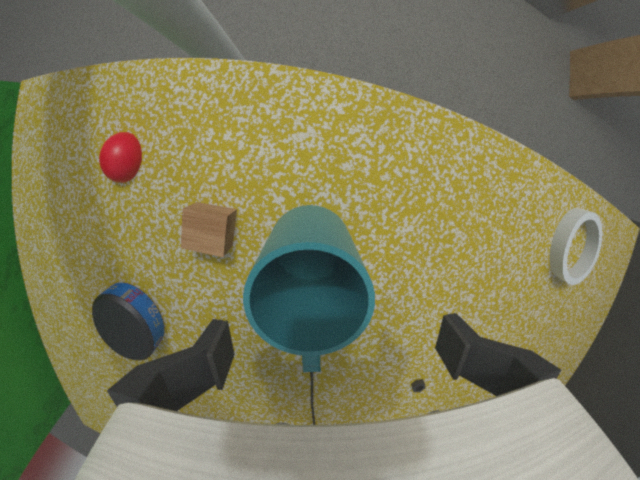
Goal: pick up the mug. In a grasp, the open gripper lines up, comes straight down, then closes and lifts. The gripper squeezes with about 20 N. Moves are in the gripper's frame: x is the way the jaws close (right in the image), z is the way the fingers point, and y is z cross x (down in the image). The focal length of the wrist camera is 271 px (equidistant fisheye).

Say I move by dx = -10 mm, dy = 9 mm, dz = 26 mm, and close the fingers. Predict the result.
The fingers miss it, and close on air.
